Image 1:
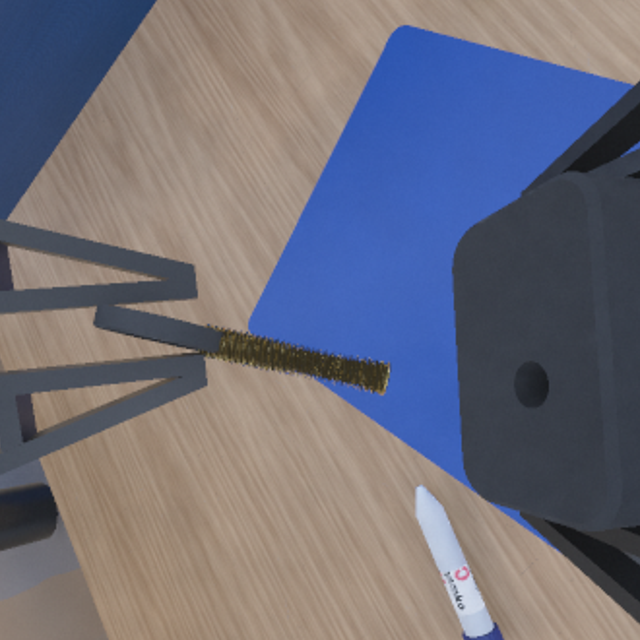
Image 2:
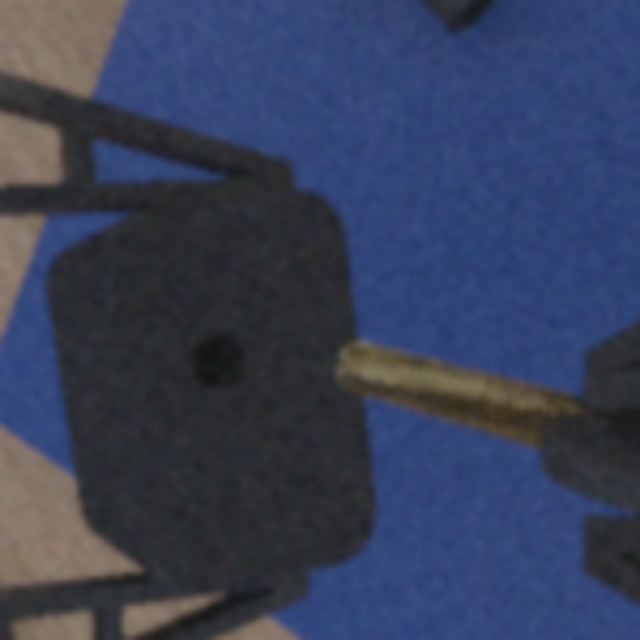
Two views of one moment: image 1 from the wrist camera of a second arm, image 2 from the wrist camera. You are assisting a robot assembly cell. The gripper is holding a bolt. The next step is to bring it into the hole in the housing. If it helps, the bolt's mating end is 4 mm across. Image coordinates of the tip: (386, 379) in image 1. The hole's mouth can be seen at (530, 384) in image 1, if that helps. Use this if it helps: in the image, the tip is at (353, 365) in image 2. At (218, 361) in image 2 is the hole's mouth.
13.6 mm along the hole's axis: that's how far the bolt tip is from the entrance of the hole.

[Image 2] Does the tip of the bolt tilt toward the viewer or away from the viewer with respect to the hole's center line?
Toward

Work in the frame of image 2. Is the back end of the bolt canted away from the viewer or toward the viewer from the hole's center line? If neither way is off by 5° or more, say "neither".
Away

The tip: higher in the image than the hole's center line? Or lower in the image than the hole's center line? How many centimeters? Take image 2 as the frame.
0.02 cm lower

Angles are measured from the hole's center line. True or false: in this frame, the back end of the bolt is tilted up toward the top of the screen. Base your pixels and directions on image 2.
False

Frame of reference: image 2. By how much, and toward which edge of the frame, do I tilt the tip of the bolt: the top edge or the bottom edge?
11.0° toward the bottom edge

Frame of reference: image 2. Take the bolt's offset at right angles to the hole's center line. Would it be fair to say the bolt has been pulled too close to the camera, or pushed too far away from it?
pushed

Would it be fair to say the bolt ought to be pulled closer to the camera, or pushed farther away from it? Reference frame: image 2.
pulled
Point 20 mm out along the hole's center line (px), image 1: (354, 389)
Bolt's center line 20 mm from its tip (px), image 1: (213, 342)
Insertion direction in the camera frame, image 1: [0.97, -0.02, 0.25]
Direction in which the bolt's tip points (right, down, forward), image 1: [0.98, 0.21, -0.07]
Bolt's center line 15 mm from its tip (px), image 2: (517, 411)
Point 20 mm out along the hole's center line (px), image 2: (313, 362)
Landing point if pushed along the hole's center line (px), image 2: (284, 364)
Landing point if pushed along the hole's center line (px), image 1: (492, 376)

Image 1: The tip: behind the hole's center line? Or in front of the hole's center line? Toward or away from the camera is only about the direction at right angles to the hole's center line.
Behind

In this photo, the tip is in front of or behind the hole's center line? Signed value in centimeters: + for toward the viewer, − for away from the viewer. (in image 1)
-0.61
